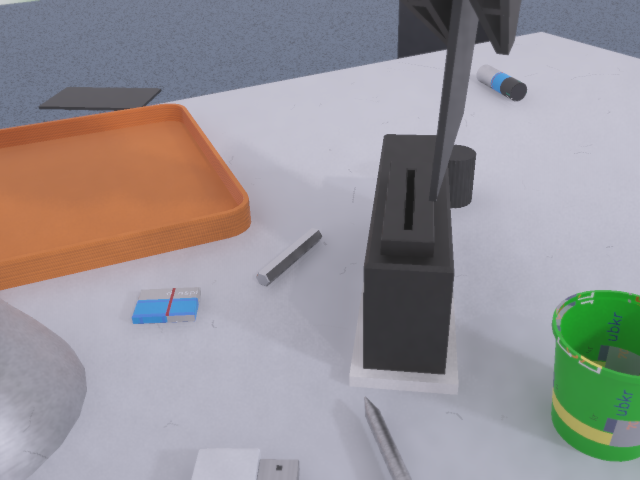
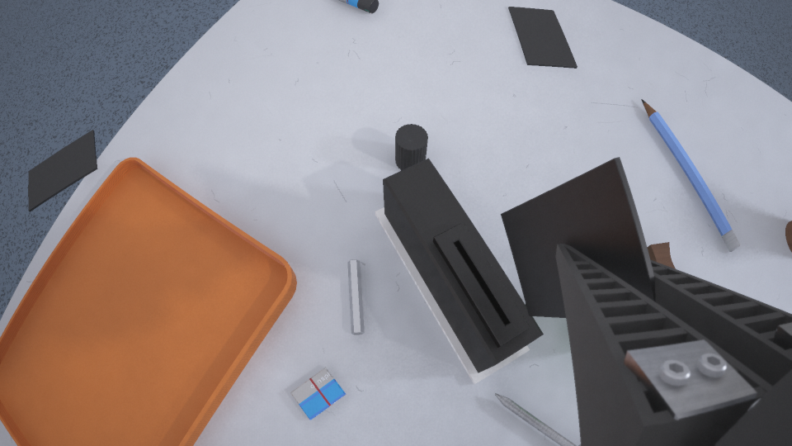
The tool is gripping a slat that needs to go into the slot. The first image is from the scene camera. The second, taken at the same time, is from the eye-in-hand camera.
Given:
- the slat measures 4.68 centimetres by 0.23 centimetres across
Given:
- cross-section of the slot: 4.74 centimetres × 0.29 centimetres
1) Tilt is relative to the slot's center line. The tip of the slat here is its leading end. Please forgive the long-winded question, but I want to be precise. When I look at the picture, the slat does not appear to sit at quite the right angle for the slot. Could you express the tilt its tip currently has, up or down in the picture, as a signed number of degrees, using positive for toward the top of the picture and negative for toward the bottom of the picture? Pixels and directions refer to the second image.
+15°
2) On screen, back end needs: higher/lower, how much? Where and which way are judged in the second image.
Higher, 15°
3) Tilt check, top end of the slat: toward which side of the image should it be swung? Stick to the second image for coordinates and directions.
Left
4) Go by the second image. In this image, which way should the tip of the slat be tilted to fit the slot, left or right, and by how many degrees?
Right, 10 degrees
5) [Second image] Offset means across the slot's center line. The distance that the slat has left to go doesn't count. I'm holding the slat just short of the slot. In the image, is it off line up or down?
up
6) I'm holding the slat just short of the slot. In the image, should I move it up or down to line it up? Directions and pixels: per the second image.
down
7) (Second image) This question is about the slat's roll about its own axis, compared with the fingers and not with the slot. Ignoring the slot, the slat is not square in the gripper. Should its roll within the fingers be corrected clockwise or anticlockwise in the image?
Clockwise
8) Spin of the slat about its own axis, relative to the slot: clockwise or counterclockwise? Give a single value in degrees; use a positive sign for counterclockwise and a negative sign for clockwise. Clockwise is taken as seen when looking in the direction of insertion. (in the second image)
-12
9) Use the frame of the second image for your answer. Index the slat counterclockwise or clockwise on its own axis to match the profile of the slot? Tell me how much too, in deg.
counterclockwise, 12 deg
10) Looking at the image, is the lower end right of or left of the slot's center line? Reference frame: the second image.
right
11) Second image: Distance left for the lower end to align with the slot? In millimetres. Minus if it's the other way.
13
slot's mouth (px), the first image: [409, 196]
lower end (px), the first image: [447, 154]
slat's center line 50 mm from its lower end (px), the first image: [466, 20]
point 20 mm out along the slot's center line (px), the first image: [412, 145]
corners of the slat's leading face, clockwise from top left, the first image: [457, 112], [463, 113], [435, 202], [428, 201]
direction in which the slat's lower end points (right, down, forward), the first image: [0.04, 0.66, 0.75]
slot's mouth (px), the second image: [481, 281]
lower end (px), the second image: [517, 264]
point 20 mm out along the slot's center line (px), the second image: [490, 267]
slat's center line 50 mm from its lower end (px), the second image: [580, 251]
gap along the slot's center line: 19 mm
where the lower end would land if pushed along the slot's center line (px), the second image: [507, 277]
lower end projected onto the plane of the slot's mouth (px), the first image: [443, 203]
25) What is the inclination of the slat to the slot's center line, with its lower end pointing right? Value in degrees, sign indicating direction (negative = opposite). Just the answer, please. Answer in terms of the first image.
-2
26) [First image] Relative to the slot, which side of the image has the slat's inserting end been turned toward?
Left
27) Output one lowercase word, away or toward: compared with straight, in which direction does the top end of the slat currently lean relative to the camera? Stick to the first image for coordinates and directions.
toward
